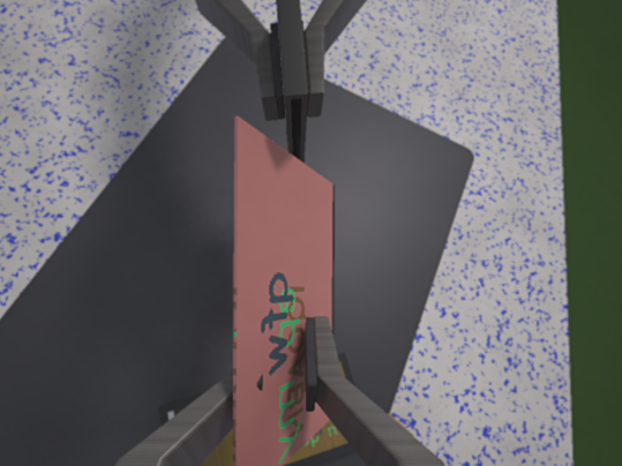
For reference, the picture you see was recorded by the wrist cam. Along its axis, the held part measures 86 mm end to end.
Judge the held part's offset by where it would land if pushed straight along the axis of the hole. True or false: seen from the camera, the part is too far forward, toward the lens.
True

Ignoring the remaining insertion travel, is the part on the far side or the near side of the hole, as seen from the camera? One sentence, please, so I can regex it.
It is on the near side.

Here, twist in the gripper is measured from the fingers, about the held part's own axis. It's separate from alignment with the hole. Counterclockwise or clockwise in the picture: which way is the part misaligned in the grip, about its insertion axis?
counterclockwise

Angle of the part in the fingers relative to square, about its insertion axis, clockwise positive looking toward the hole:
-30°

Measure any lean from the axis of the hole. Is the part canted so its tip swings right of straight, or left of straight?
Right

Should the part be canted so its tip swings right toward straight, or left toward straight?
Left

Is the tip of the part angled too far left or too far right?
Too far right

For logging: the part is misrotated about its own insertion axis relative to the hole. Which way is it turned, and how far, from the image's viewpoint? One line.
counterclockwise 30 degrees

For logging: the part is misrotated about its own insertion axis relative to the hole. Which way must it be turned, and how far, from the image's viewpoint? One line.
clockwise 30 degrees

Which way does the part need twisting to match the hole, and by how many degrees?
Clockwise, 30°
